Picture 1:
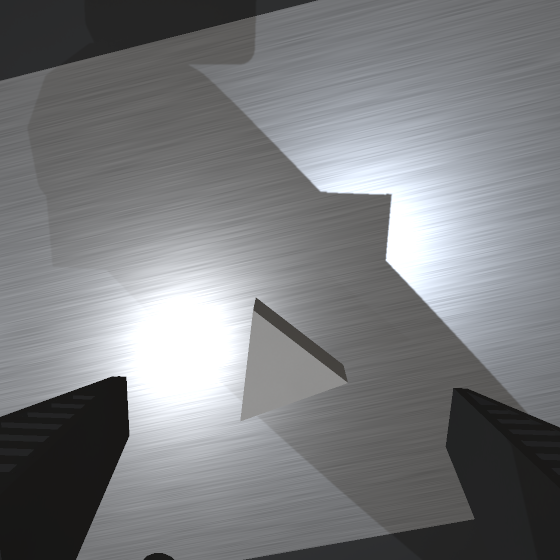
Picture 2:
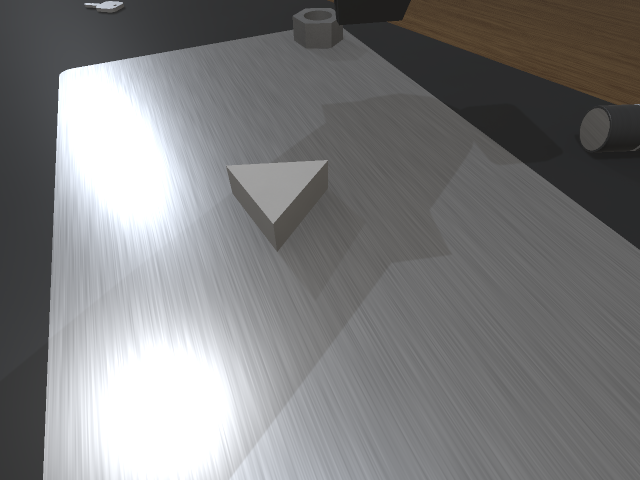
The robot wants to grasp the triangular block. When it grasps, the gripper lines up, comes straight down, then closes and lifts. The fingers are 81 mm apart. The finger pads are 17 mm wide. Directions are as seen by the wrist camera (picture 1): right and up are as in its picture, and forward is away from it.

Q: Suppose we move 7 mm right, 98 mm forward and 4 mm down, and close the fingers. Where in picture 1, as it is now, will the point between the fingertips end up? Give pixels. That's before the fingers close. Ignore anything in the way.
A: (300, 364)

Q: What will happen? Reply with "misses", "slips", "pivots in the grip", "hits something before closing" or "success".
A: success

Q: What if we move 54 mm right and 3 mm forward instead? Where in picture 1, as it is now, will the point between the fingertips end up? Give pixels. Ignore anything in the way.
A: (498, 408)
